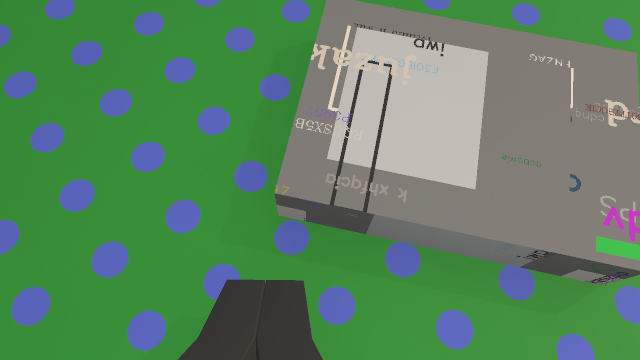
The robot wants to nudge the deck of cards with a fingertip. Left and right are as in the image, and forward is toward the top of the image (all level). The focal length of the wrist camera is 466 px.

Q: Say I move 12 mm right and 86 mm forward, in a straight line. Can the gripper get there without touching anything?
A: No

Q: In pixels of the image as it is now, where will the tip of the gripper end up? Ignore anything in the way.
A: (318, 5)
